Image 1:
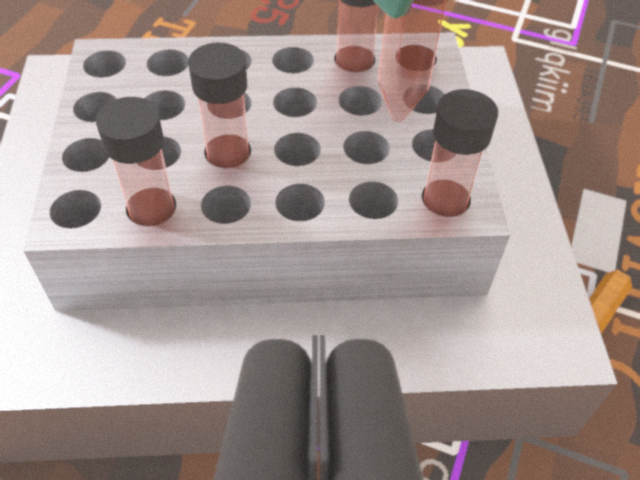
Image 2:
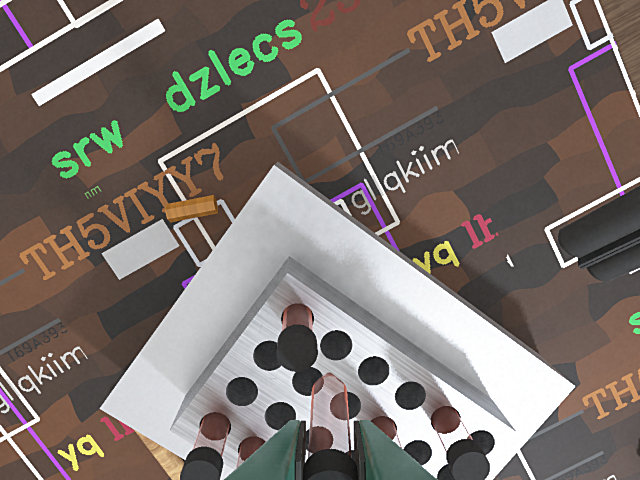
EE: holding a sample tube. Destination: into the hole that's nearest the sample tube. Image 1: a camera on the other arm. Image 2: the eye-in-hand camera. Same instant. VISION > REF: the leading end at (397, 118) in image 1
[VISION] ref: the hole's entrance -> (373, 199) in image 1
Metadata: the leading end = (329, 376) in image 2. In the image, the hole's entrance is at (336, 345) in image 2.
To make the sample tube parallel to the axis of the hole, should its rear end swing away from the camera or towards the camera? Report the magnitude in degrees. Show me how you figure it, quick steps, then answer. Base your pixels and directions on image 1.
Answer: If it were straight, the sample tube would be seen about 47° from end-on
It's seen about 51° from end-on
Its rear end leans 51 - 47 = 4° away from the camera, so its leading end points towards the camera
So: 4° towards
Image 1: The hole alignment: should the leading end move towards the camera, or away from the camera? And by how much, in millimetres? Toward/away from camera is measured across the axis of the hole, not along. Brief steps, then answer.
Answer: Image 1: leading end at (397, 118), hole at (373, 199)
Image 2: leading end at (329, 376), hole at (336, 345)
Let g be the gap along the axis, d the offset away from image 1's camera, and s the offset to the right in image 1
s ≈ 4.3 mm
In image 1 it looks 25.5 mm out along the axis: 0.65 g + 0.76 d - 0.01 s = 25.5
In image 2 it looks -5.6 mm across the axis (right is positive): -0.85 d - 0.53 s = -5.6
Solving: g = 34.7 mm, d = 3.9 mm
So: 3.9 mm towards
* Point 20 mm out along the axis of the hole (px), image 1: (378, 159)
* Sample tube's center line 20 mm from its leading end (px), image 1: (406, 63)
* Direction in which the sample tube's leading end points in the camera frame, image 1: [-0.04, 0.65, 0.76]
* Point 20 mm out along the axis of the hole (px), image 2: (339, 362)
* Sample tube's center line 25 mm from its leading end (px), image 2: (329, 407)
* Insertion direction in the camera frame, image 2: [-0.04, -0.20, 0.98]
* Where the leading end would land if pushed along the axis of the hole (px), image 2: (325, 344)
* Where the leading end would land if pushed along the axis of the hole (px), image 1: (387, 193)
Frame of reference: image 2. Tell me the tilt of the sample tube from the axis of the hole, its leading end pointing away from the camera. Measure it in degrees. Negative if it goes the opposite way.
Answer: -1
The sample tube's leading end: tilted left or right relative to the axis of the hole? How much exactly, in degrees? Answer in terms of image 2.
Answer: 3° right
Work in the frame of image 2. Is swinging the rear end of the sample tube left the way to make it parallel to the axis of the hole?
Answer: No
